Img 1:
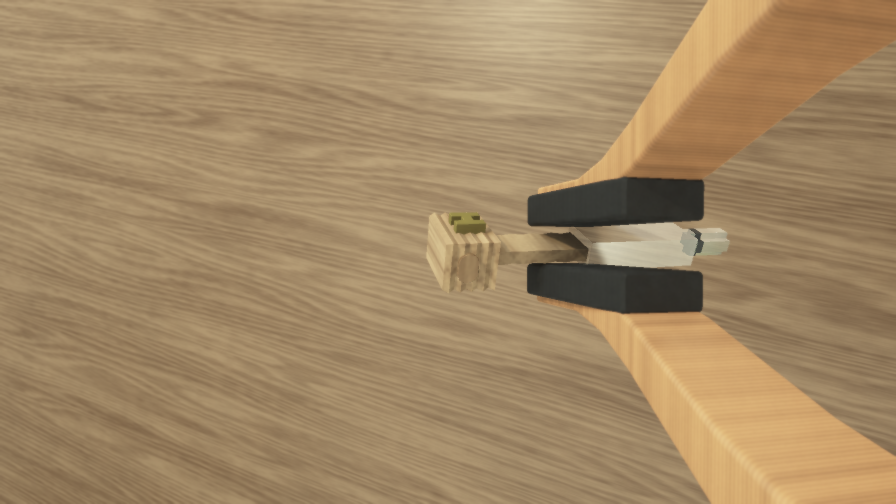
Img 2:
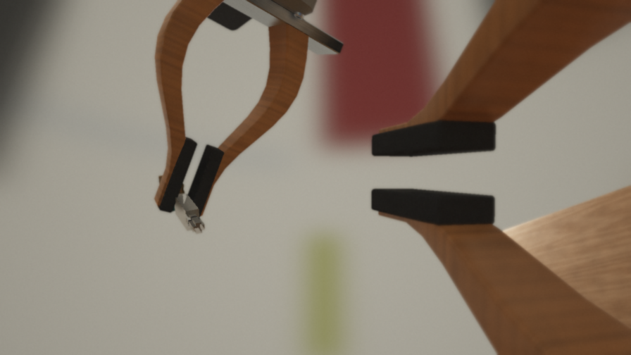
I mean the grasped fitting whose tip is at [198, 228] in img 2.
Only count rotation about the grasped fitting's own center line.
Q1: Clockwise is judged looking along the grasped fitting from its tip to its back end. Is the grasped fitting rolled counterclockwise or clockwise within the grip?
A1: counterclockwise
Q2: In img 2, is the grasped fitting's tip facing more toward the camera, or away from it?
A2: toward
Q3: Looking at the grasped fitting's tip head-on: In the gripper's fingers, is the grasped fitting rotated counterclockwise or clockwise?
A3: counterclockwise
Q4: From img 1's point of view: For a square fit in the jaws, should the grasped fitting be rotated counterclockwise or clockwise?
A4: counterclockwise
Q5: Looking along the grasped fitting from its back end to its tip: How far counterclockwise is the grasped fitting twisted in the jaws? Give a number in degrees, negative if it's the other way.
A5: -25
